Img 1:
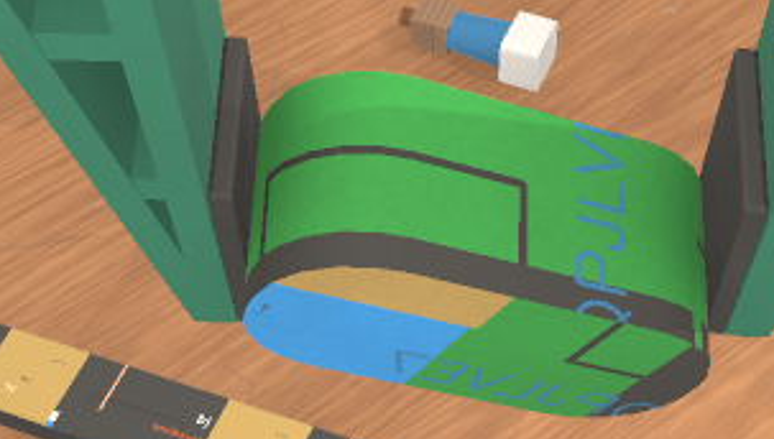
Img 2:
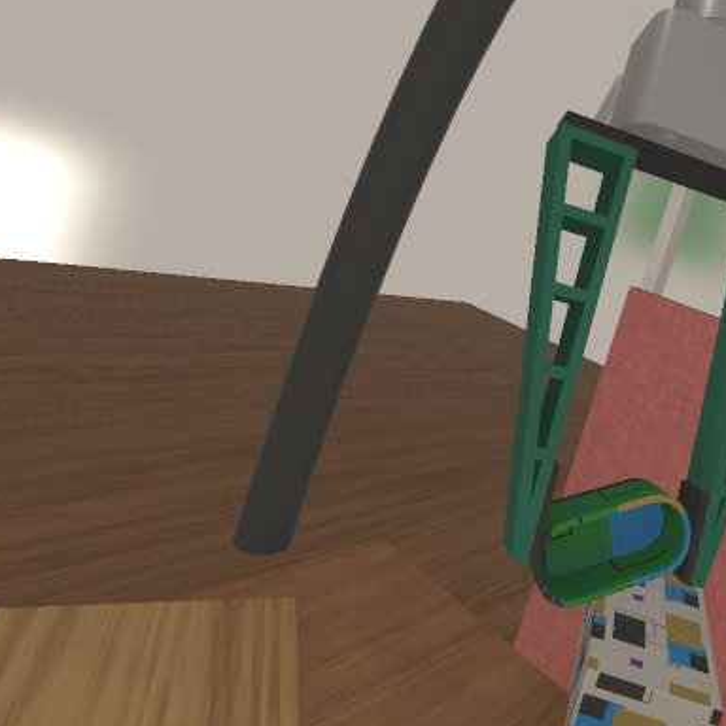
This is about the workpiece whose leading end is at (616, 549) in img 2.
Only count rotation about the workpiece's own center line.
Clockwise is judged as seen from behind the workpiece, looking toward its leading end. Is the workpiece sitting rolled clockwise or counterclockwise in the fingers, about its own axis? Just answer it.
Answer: Clockwise
